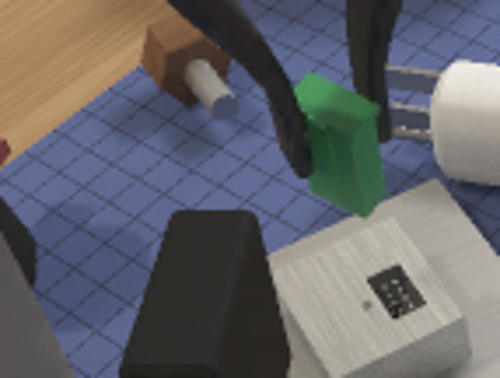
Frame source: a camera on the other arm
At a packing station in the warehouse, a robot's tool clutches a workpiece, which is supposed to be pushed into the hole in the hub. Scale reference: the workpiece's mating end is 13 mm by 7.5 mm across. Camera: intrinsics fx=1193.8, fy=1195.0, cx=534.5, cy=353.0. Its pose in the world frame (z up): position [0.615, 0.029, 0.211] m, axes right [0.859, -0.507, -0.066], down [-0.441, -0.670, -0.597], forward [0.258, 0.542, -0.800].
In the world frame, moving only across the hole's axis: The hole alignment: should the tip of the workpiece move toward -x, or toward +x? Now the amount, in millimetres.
3.0 mm +x
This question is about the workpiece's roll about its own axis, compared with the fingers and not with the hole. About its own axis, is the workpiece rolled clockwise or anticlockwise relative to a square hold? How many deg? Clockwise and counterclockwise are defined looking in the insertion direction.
30 deg anticlockwise
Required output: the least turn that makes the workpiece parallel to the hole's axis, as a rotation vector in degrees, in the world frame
[-10, 0, 0]
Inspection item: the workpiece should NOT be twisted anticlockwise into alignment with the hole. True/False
True
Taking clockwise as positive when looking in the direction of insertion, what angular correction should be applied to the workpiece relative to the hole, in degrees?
30°
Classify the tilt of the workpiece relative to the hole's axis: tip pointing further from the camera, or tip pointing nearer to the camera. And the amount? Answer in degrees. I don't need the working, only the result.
10 deg further
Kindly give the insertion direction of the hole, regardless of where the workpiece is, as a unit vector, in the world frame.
[0.00, 0.00, -1.00]
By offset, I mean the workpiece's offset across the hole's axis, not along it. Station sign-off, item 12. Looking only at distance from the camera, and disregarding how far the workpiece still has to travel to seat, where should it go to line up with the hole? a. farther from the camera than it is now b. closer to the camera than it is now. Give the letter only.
b
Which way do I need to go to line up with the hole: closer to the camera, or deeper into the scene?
Closer to the camera.
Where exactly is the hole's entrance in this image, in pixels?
(396, 291)
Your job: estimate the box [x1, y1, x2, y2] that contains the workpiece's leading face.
[308, 164, 388, 221]
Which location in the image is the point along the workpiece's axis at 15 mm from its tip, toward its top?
(338, 143)
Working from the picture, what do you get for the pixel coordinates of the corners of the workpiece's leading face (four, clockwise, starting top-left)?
(331, 164), (388, 192), (366, 221), (308, 192)
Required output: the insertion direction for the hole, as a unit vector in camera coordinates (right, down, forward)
[0.07, 0.60, 0.80]
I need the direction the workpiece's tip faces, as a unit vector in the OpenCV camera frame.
[-0.02, 0.47, 0.88]
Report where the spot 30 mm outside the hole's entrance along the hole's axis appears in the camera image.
(370, 188)
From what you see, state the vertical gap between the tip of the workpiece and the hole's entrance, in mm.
26.2
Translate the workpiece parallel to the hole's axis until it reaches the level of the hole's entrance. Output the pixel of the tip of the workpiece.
(372, 281)
